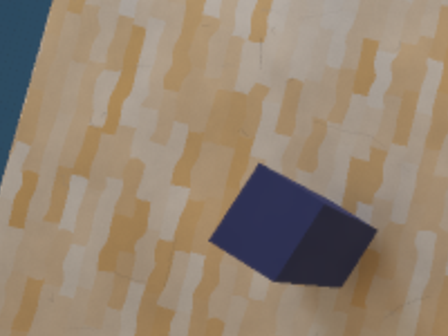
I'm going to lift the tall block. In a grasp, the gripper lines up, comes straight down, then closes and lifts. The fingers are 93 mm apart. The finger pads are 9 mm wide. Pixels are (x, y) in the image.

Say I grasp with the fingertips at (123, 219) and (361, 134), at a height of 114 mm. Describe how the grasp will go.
The fingers miss it, and close on air.
